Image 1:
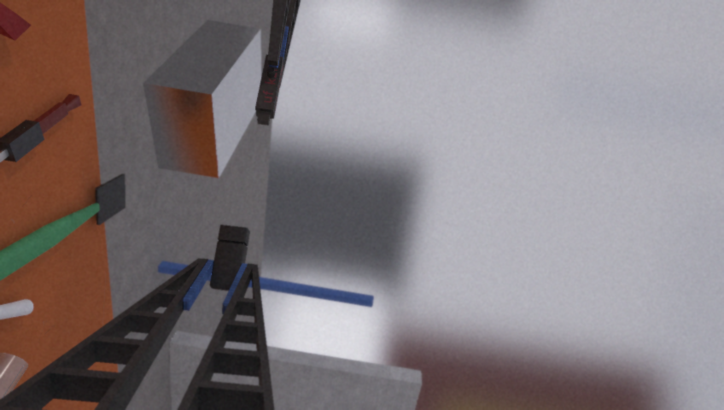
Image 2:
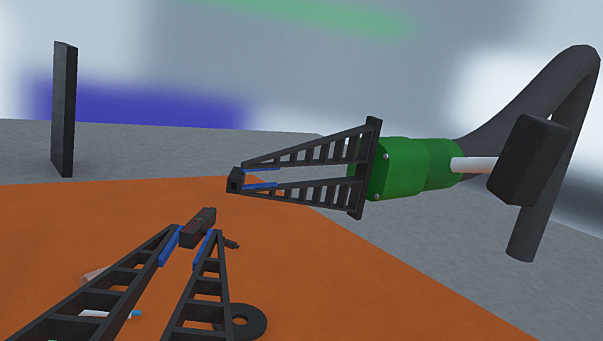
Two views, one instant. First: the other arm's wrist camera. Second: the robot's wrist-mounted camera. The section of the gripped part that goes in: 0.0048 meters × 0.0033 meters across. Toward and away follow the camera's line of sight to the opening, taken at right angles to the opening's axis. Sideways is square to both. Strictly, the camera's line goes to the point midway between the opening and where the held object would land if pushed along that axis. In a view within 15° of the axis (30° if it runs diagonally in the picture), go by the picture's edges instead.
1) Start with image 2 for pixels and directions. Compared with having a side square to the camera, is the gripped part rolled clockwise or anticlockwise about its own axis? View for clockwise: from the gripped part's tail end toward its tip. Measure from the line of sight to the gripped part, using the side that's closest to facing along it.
Anticlockwise
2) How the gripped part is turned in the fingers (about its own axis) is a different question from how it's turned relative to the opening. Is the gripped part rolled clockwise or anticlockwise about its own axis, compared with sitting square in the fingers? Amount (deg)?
Unclear from this view: somewhere between 18° clockwise and 13° anticlockwise. I'd look again from closer, or from another side.
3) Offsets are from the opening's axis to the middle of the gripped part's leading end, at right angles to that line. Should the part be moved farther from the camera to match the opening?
Yes
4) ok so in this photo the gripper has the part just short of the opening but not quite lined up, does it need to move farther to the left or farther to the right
farther to the right
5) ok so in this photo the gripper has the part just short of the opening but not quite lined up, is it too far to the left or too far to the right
too far to the left
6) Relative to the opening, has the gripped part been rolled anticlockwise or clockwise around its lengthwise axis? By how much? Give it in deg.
Hard to tell from this view: probably between 24° clockwise and 7° anticlockwise. I'd look again from closer, or from another side.
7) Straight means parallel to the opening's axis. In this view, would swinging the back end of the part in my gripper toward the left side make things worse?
Yes
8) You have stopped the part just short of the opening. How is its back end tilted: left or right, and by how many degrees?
Left, 8°
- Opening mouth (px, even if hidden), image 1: (235, 228)
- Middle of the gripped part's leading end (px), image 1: (262, 122)
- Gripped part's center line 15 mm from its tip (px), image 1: (268, 93)
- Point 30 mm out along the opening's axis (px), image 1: (247, 156)
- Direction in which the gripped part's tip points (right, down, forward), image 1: [-0.08, 0.92, -0.39]
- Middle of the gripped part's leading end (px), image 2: (213, 211)
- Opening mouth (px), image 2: (233, 186)
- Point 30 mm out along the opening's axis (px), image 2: (224, 205)
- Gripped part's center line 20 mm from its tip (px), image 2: (197, 227)
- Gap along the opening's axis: 0.0468 m
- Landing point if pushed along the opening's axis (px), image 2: (228, 180)
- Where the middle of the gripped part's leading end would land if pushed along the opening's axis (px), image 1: (245, 230)
